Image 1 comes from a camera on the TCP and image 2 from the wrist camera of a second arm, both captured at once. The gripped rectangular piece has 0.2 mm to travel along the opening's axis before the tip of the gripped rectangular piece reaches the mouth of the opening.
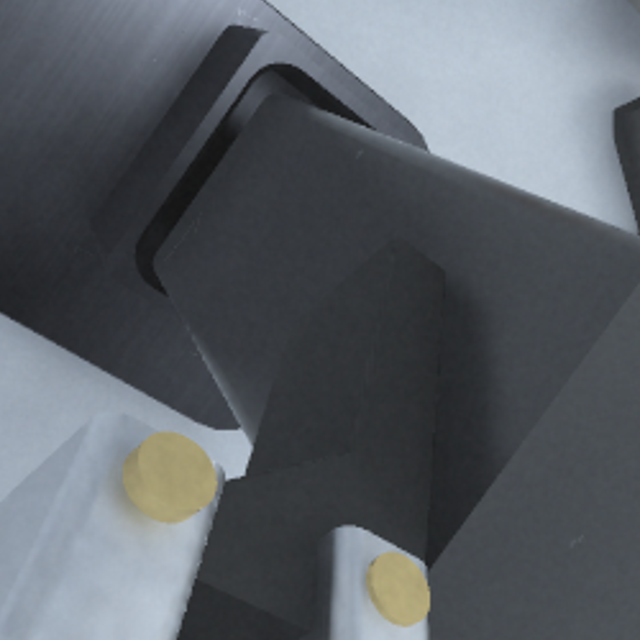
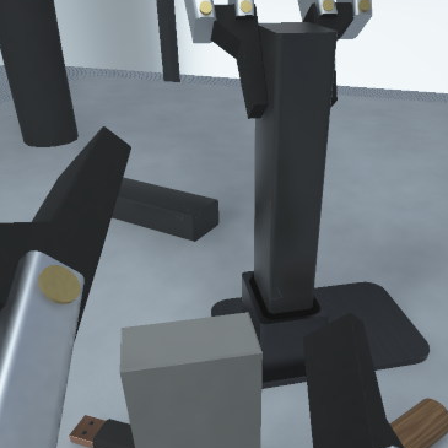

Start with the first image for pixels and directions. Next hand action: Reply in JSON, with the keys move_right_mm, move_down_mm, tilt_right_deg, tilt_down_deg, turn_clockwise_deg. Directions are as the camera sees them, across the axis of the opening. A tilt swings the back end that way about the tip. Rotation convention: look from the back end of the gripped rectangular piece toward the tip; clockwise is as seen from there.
{"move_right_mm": 0.9, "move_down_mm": -1.0, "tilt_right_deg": 0, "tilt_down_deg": 0, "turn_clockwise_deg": 0}
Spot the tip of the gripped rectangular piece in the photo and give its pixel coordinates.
(266, 218)
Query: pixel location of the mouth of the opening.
(271, 211)
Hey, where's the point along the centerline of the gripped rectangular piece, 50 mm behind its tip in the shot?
(353, 294)
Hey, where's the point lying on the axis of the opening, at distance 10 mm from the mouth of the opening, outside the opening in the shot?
(285, 223)
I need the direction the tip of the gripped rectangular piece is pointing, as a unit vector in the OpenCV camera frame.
[-0.41, -0.36, 0.84]
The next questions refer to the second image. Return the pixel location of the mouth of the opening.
(282, 292)
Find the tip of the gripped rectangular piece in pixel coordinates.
(282, 290)
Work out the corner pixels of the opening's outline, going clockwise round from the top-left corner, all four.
(247, 274), (296, 268), (321, 312), (266, 320)
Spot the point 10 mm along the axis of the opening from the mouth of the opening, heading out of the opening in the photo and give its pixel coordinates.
(283, 275)
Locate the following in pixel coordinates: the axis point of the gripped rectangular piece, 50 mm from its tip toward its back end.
(286, 197)
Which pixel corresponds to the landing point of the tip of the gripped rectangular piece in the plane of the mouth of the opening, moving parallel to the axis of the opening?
(282, 291)
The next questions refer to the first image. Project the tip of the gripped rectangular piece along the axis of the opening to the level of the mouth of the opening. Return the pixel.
(266, 217)
